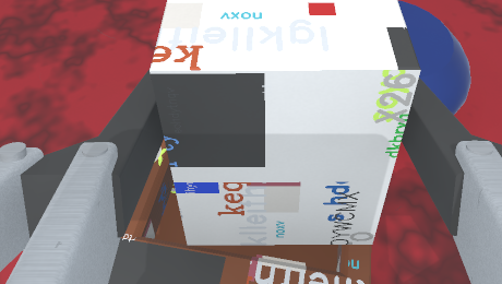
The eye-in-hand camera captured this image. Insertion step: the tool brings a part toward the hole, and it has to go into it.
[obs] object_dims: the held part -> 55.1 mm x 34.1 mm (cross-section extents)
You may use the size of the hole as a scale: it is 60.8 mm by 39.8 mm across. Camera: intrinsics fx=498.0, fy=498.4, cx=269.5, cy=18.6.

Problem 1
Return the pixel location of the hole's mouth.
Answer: (251,191)
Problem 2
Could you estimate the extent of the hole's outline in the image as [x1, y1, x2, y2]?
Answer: [140, 129, 347, 269]
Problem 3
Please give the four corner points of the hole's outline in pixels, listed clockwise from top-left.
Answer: (180,129), (347,154), (341,269), (140,233)
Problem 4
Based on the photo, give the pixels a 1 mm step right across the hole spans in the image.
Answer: 3.1
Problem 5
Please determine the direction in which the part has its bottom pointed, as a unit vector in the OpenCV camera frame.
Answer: [0.00, 0.77, 0.64]
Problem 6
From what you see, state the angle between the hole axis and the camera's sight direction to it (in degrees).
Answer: 32
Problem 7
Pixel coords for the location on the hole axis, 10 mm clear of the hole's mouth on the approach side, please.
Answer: (251,173)
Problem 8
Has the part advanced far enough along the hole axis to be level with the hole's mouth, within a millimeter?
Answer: yes
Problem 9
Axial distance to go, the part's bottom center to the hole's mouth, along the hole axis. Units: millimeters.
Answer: 0.8 mm
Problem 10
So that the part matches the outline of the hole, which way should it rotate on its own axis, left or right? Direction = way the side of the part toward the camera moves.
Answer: left
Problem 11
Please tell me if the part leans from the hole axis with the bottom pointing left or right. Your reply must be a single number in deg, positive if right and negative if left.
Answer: 1
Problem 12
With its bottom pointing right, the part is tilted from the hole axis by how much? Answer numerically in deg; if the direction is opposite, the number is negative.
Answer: 1
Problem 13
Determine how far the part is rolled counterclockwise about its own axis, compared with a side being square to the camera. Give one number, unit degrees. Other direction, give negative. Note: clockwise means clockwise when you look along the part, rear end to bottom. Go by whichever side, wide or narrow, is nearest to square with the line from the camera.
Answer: 2
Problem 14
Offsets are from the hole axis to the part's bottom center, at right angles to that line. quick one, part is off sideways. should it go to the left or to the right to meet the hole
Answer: to the left
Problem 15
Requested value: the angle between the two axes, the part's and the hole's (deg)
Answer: 1
